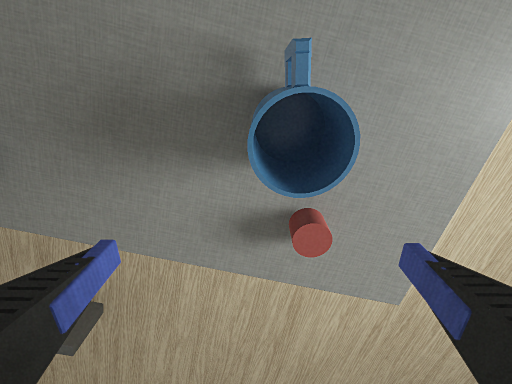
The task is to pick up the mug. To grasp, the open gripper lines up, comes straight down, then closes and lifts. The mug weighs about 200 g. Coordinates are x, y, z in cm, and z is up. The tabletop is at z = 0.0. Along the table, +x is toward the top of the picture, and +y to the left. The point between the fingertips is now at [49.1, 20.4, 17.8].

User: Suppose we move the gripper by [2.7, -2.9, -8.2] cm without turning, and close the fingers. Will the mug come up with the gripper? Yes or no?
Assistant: No

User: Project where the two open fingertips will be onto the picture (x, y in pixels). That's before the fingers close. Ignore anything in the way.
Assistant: [223, 137] and [389, 138]

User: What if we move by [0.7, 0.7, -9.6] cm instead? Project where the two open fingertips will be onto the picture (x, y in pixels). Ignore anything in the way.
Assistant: [176, 161] and [322, 162]

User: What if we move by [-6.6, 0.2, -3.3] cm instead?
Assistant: [167, 310] and [343, 313]

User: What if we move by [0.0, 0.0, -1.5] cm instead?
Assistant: [137, 229] and [381, 232]

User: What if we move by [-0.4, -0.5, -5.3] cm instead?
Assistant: [176, 201] and [359, 203]

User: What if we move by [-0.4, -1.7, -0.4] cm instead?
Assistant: [169, 252] and [436, 255]

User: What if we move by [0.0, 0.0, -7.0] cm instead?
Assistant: [176, 184] and [342, 185]

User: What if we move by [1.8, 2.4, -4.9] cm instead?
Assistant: [114, 165] and [312, 166]
